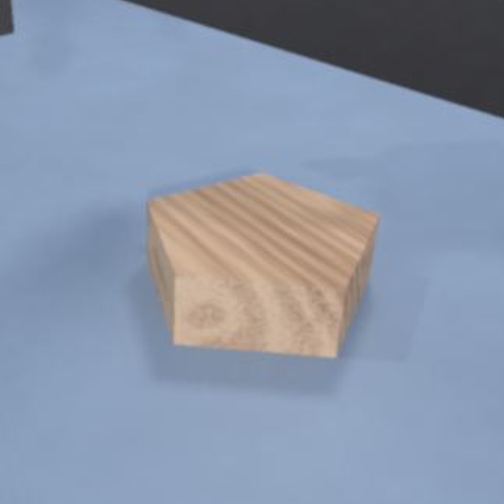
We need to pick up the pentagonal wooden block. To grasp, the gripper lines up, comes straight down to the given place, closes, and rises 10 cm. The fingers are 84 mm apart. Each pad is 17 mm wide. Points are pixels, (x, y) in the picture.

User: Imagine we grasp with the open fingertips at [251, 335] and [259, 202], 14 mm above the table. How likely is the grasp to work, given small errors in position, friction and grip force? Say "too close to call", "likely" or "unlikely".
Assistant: too close to call
